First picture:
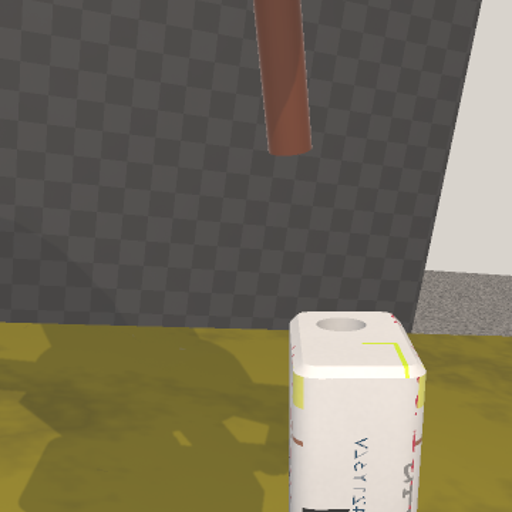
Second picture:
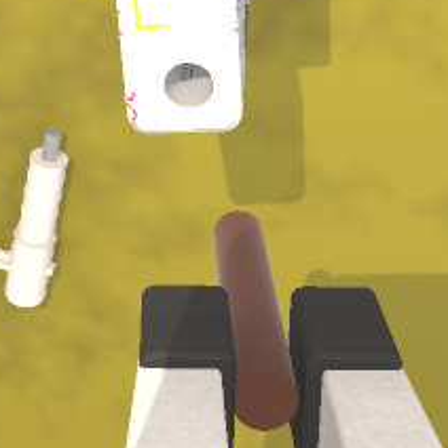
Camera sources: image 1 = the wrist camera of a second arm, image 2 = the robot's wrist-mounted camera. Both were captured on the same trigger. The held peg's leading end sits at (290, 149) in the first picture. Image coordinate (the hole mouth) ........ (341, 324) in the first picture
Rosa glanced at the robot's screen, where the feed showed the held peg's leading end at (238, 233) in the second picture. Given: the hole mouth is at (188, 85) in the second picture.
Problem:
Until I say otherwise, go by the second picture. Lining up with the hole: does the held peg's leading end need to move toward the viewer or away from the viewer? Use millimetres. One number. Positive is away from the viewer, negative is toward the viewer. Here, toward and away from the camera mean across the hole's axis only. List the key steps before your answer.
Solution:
The second picture: tip at (238, 233), hole at (188, 85)
The first picture: tip at (290, 149), hole at (341, 324)
Let g be the gap along the axis, d the offset away from the second picture's camera, and s the offset to the right in the second picture
s ≈ 9.1 mm
In the second picture it looks 18.7 mm out along the axis: 0.43 g + 0.9 d - 0.05 s = 18.7
In the first picture it looks 26.3 mm out along the axis: 0.96 g + 0.27 d + 0.02 s = 26.3
Solving: g = 24.5 mm, d = 9.6 mm
Final answer: -9.6
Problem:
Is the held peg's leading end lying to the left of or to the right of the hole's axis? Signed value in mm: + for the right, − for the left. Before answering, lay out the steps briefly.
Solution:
Tip at (238, 233), hole at (188, 85)
Gap along the axis ≈ 24.5 mm
Pushed straight in, it lands at (243, 147)
Its miss has a component of 60.5 px to the right
Scale that way ≈ 6.67 px/mm
Offset = 60.5 / 6.67 = 9.1 mm
Final answer: +9.1
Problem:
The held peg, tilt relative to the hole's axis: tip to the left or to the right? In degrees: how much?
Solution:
4° left
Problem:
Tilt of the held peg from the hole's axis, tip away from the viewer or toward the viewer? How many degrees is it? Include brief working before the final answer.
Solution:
Tip at (238, 233)
30 mm back along its center line: (254, 335)
If it were straight, that would be at (230, 377)
The difference has a component of 40.9 px toward the viewer
At about 7.22 px/mm, that's 40.9 / 7.22 = 5.7 mm
Its back end leans asin(5.7 / 30) = 11° that way, so its tip points away from the viewer
Final answer: 11° away
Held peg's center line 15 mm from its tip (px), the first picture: (280, 44)
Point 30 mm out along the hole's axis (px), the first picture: (347, 114)
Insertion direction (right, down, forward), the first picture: [0.00, 0.94, 0.34]
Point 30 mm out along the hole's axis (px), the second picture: (172, 187)
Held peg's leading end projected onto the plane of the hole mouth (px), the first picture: (289, 306)
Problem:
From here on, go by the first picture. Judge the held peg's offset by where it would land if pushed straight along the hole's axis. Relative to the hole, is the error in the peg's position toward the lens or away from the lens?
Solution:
Away from the lens
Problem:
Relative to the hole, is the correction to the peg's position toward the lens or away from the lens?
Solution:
Toward the lens
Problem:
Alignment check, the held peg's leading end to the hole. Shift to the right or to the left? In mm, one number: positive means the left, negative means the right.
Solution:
-8.1
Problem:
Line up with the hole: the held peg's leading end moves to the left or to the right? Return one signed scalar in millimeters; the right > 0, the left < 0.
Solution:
+8.1
